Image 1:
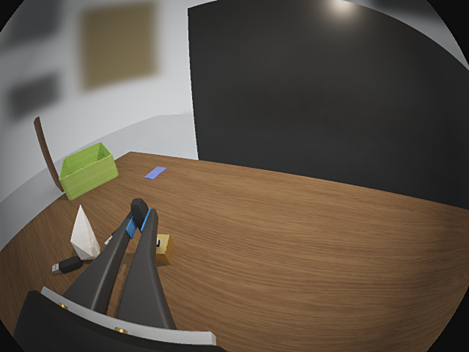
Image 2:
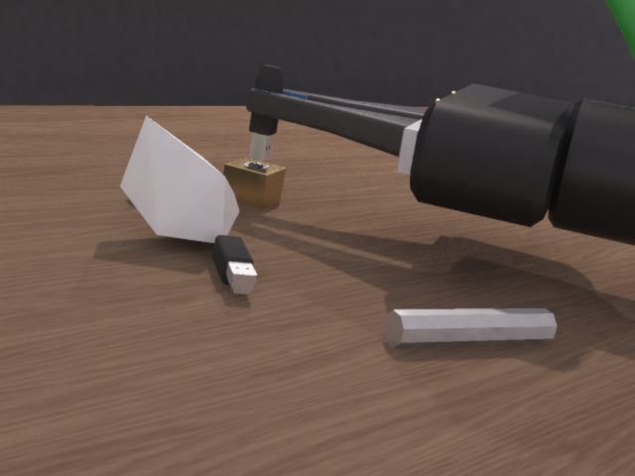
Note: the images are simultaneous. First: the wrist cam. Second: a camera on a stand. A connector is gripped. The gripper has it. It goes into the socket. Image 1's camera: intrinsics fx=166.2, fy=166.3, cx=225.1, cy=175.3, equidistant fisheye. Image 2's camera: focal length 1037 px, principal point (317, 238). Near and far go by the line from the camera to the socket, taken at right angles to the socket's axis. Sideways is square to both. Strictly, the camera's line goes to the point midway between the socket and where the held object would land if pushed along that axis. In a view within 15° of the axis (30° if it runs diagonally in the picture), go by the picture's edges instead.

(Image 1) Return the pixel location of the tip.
(153, 241)
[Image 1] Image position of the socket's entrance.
(155, 243)
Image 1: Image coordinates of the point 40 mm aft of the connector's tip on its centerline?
(136, 203)
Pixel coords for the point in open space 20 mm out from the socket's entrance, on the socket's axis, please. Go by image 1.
(147, 227)
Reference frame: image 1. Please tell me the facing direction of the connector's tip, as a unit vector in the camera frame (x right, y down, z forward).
[0.03, 0.87, 0.50]
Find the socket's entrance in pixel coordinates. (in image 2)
(255, 165)
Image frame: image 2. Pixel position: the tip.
(258, 158)
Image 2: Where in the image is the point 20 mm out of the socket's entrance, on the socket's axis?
(262, 122)
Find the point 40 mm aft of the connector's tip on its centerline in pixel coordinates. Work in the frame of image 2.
(271, 70)
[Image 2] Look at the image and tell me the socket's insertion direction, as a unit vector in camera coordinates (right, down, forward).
[-0.17, 0.94, 0.28]
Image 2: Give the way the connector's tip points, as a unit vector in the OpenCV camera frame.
[-0.16, 0.95, 0.27]
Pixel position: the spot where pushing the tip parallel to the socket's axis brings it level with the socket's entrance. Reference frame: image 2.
(257, 165)
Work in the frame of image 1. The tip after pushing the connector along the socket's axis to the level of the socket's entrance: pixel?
(155, 243)
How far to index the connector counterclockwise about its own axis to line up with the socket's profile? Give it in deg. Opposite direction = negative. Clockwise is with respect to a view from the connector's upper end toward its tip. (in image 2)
-3
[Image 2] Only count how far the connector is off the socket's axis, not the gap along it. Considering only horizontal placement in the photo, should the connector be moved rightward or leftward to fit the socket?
It should be moved leftward.
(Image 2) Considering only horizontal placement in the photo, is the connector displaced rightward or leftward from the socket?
It's displaced rightward.
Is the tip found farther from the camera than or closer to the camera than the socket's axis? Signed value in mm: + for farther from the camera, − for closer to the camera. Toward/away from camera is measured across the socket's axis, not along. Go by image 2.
-0.4
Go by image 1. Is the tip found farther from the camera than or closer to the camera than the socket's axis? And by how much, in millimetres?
closer, 0.6 mm
